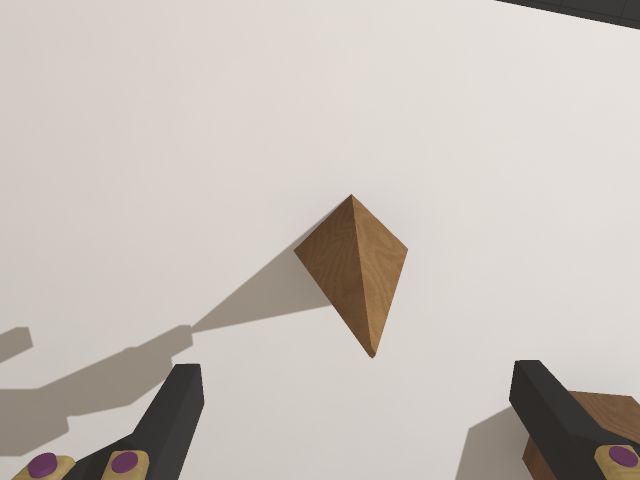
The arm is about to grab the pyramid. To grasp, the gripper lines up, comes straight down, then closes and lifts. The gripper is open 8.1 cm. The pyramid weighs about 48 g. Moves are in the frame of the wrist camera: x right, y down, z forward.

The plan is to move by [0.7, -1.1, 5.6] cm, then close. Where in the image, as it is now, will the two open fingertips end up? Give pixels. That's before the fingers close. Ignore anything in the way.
[258, 310] and [468, 308]

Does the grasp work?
No.

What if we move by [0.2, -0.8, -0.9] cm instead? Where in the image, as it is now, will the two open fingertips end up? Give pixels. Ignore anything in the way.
[202, 362] and [536, 359]
